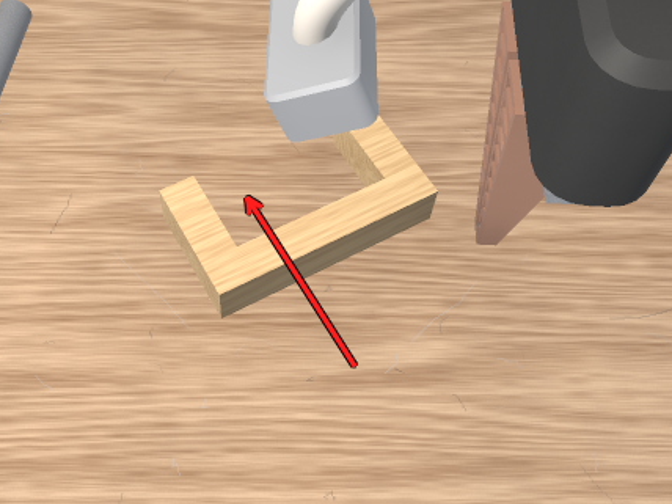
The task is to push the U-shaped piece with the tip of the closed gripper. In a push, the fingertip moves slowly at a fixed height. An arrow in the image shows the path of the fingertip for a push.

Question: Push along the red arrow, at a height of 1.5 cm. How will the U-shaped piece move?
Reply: It slides, and turns clockwise by about 35° (seen from above).
